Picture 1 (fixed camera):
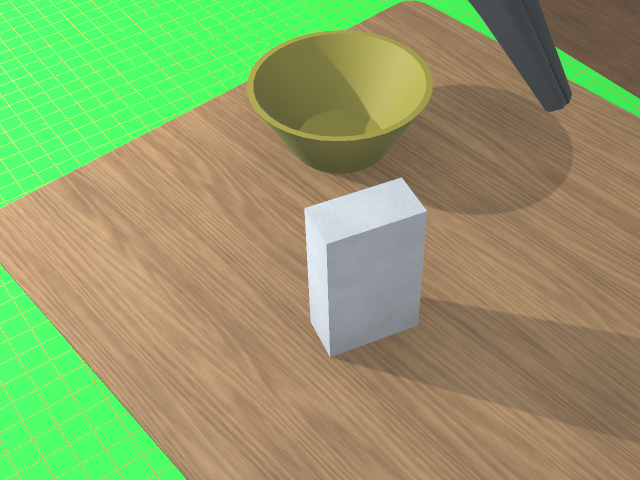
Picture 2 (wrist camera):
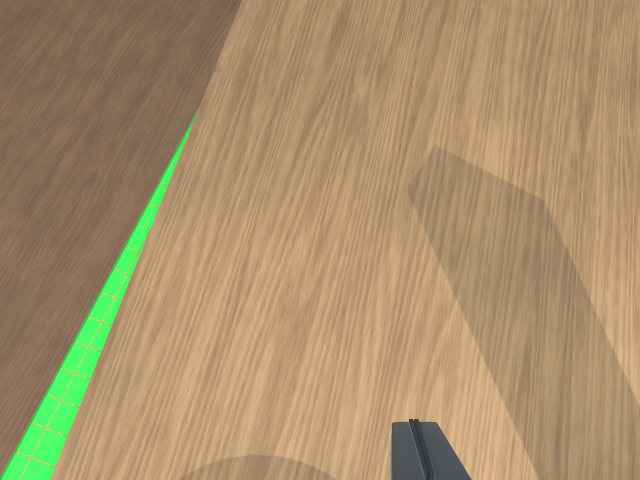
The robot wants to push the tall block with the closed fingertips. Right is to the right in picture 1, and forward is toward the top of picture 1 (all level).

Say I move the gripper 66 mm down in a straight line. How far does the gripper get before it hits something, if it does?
All the way
